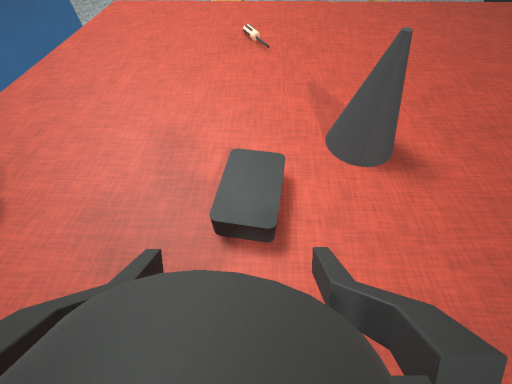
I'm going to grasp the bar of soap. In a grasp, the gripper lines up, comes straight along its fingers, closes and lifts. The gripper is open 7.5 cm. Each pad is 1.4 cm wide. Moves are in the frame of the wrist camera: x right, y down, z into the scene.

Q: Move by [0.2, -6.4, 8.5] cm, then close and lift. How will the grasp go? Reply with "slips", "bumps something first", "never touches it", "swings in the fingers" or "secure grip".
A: never touches it
